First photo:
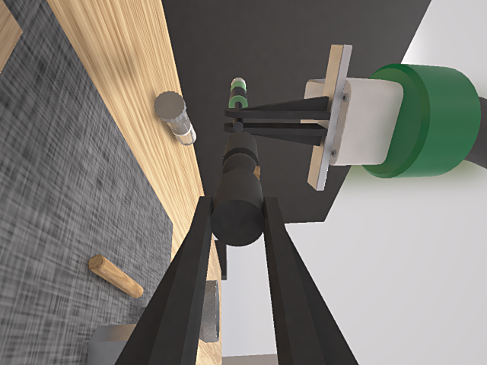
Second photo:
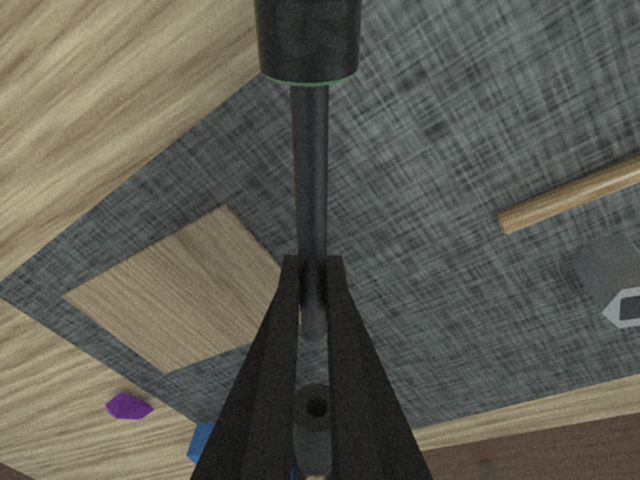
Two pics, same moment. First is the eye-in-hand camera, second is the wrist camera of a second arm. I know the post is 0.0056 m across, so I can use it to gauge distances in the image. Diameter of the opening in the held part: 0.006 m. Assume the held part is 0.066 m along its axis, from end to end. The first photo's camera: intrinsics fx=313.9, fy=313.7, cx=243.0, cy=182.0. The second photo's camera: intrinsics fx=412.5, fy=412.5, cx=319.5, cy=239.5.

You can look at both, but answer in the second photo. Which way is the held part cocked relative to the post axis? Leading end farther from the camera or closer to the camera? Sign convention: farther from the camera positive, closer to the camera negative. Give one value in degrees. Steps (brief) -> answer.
Leading end at [317, 406]
30 mm back along its center line: [316, 453]
If it were straight, that would be at [317, 456]
The difference has a component of 2.3 px farther from the camera
At about 3.29 px/mm, that's 2.3 / 3.29 = 0.7 mm
Its tail end leans asin(0.7 / 30) = 1° that way, so its leading end points closer to the camera
So: -1
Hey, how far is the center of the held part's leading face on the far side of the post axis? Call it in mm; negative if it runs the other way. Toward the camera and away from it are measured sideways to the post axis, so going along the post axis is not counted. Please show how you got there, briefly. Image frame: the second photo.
The second photo: leading end at [317, 406], post at [313, 333]
The first photo: leading end at [241, 145], post at [238, 127]
Let g be the gap along the axis, d the offset away from the second photo's camera, and s the offset to the right in the second photo
s ≈ 0.6 mm
In the second photo it looks 19.3 mm out along the axis: 0.61 g - 0.79 d = 19.3
In the first photo it looks 1.6 mm across the axis (right is positive): -1.0 d - 0.07 s = 1.6
Solving: g = 29.5 mm, d = -1.6 mm
So: -1.6
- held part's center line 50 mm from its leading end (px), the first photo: [238, 195]
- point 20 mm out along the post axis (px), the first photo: [238, 138]
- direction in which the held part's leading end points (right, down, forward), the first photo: [0.01, -0.42, 0.91]
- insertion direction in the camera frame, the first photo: [-0.01, -0.43, 0.90]
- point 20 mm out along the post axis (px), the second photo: [314, 382]
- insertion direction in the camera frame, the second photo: [0.00, -0.77, -0.63]
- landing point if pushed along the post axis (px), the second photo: [316, 338]
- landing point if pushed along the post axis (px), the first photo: [240, 128]
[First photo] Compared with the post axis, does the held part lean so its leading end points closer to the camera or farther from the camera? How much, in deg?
farther, 1°
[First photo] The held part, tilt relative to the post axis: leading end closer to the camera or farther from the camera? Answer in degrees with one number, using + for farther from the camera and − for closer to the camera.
1
